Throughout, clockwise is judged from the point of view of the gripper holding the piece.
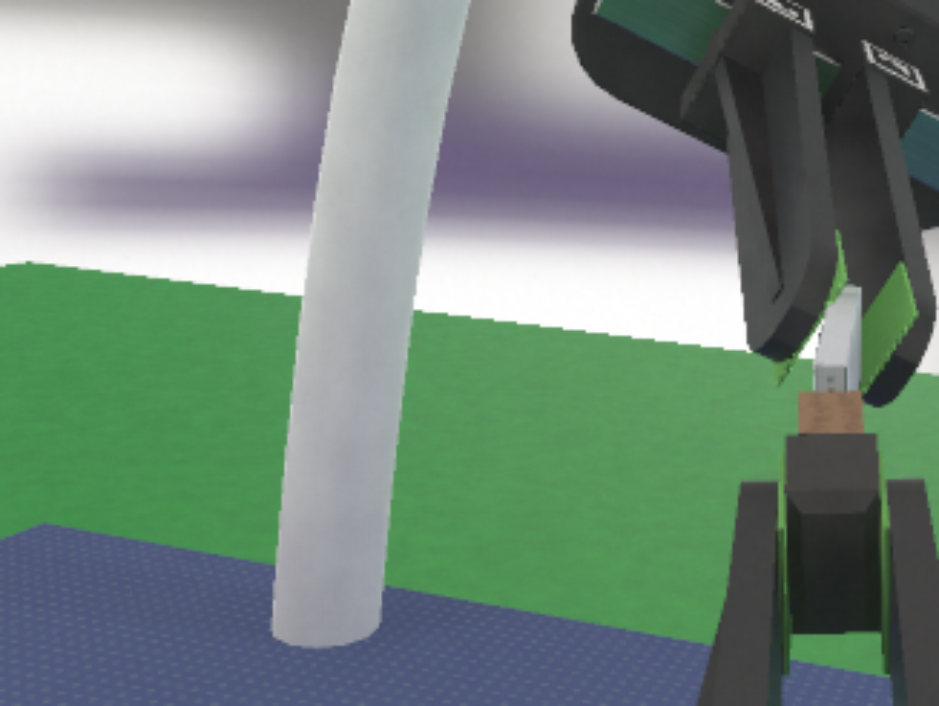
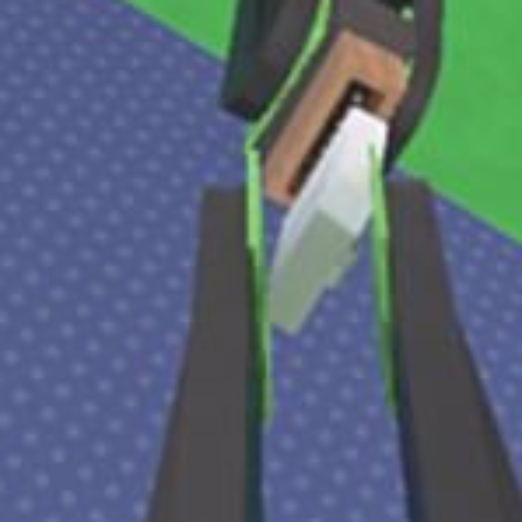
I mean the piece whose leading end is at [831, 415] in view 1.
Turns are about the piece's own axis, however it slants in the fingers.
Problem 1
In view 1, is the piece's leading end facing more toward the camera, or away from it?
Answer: Toward
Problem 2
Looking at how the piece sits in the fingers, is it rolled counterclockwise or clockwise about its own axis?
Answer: Clockwise
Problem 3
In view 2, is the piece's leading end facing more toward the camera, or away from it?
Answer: Away
